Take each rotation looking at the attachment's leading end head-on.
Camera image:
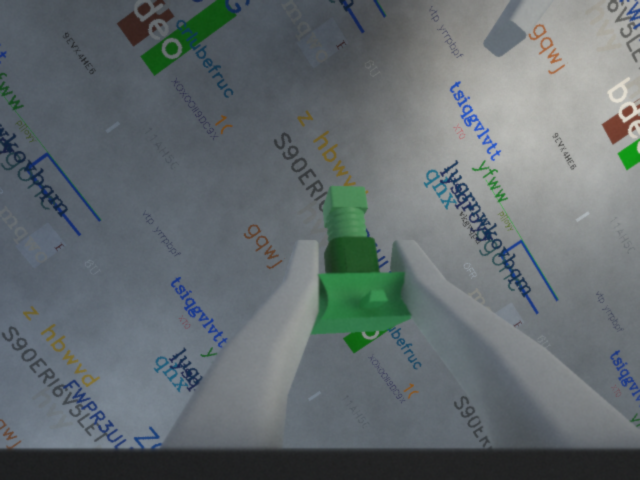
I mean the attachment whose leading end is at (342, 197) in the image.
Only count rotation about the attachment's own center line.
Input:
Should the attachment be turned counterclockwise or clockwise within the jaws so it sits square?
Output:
Clockwise
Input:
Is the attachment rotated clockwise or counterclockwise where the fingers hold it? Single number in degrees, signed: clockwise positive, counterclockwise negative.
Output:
-9
